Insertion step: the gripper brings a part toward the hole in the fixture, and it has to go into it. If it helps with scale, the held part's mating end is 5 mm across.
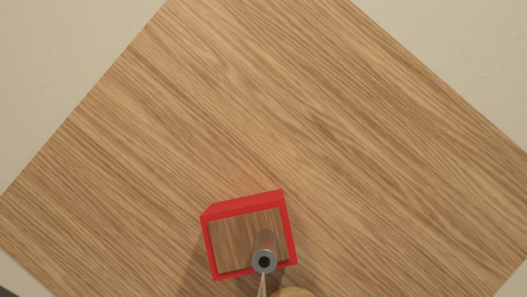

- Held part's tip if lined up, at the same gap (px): (263, 269)
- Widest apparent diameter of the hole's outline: 12 px
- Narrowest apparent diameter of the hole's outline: 12 px
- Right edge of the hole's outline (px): (270, 262)
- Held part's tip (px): (263, 272)

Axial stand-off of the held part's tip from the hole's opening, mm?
Unclear when looking along the axis: about 0 to 27 mm. A side view would help.

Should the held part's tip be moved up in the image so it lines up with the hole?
Yes
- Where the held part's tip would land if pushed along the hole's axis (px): (264, 264)
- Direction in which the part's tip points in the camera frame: [0.02, -0.02, 1.00]
